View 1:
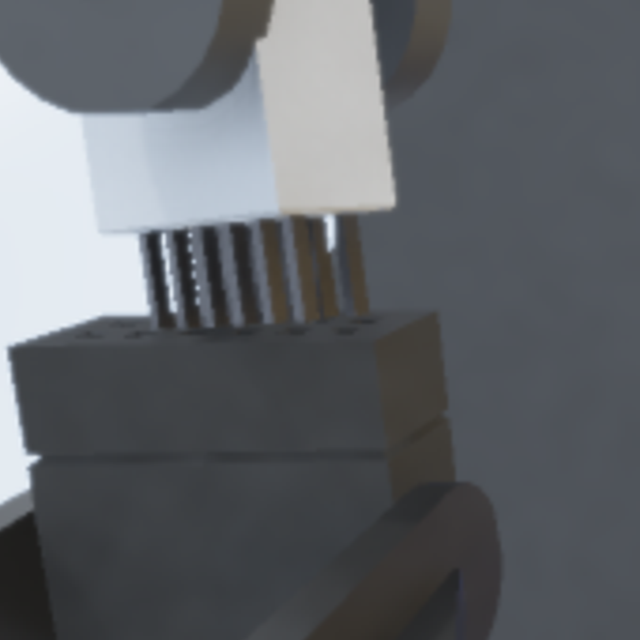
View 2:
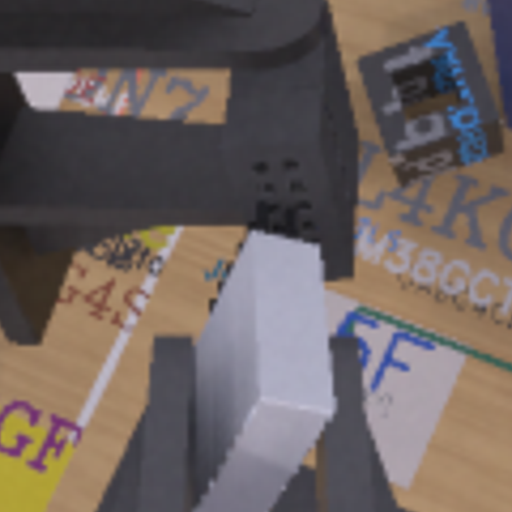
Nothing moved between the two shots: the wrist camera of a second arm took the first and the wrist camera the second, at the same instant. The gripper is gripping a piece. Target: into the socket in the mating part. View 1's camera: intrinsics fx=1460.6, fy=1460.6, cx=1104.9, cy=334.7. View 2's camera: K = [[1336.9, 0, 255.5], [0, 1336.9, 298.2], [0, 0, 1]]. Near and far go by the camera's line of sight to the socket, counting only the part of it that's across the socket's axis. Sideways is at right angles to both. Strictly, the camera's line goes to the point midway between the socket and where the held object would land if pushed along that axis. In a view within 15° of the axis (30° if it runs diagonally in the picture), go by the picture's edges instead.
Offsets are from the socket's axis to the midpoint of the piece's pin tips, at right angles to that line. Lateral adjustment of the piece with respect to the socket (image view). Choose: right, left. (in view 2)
Right
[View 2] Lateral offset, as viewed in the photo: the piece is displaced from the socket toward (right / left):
Left
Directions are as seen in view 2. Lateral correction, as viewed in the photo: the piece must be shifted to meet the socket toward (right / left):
Right
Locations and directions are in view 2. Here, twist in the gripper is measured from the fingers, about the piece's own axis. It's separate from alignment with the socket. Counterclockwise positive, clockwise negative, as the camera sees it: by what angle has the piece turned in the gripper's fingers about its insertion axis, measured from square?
-20°
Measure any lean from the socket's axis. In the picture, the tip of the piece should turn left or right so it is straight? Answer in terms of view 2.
right
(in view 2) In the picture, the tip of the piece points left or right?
left
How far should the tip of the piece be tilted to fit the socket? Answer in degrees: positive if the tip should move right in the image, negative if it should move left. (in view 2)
+6°
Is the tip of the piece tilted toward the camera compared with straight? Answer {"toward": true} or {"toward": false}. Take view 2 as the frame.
{"toward": false}
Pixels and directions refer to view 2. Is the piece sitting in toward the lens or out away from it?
out
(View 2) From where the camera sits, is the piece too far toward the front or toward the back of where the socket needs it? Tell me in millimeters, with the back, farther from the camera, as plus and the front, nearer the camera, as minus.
+6.3 mm
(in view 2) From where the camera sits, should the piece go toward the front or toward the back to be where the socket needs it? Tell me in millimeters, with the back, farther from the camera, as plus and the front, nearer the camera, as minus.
-6.3 mm
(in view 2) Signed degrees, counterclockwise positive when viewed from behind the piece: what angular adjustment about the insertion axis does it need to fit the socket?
+32
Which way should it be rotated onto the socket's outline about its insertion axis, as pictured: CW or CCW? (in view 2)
CCW
